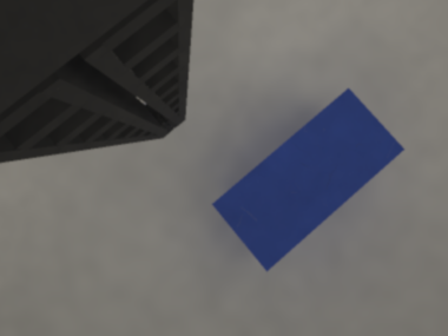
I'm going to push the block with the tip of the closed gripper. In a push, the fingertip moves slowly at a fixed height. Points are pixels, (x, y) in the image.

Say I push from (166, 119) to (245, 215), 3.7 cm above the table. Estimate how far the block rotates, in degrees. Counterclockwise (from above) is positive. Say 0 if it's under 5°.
21
